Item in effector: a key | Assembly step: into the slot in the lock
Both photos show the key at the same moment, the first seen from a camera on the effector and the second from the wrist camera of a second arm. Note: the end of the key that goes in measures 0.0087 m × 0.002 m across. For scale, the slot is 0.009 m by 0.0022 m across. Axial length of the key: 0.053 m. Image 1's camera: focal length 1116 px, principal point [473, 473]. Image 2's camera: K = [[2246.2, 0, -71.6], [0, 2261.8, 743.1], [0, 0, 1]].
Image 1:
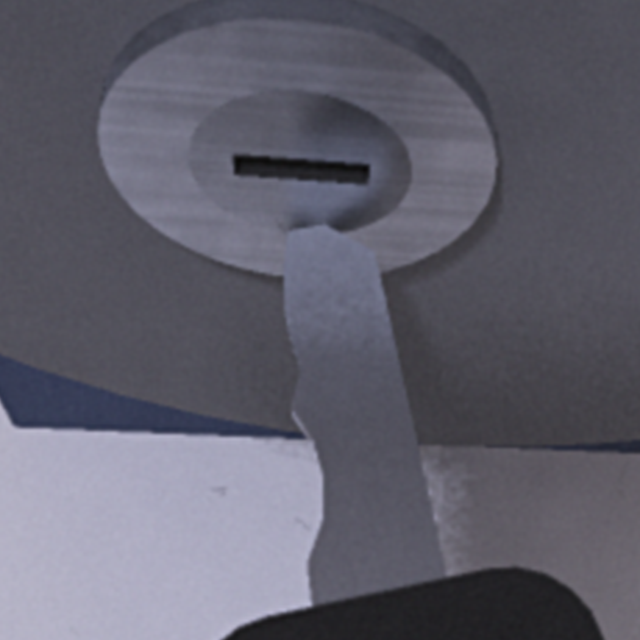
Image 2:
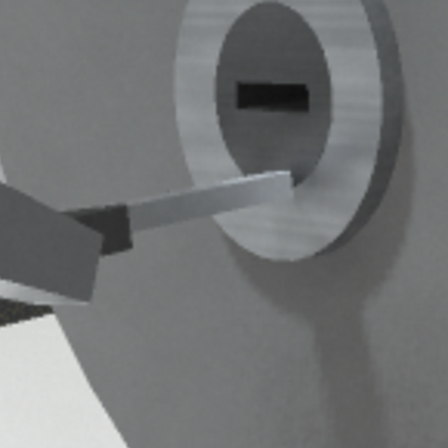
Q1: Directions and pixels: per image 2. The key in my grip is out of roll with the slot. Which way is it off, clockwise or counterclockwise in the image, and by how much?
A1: Counterclockwise, by 7.8°.
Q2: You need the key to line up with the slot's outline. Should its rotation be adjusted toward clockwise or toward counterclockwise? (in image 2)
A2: It should be adjusted toward clockwise.
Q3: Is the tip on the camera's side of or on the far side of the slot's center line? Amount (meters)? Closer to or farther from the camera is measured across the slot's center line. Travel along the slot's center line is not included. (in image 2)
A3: 0.0006 m to the far side
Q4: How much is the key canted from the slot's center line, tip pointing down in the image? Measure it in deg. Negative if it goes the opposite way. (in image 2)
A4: -1.4
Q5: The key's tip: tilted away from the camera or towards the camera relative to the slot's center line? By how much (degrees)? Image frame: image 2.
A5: 11.6 degrees away
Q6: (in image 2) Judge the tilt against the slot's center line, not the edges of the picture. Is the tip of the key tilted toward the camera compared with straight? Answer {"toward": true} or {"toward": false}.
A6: {"toward": false}
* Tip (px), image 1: [308, 235]
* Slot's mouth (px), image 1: [301, 169]
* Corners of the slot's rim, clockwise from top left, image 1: [231, 153], [370, 163], [368, 184], [234, 175]
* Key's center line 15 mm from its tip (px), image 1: [344, 419]
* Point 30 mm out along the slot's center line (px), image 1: [278, 602]
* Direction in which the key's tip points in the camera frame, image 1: [-0.22, -0.90, 0.37]
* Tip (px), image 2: [273, 184]
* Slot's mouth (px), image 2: [272, 97]
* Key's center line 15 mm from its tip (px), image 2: [150, 210]
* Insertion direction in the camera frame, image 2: [0.85, -0.24, 0.47]
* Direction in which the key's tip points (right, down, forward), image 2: [0.73, -0.29, 0.62]
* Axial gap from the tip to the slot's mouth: 0.0004 m
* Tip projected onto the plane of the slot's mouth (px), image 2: [277, 184]
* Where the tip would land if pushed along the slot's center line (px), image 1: [308, 230]
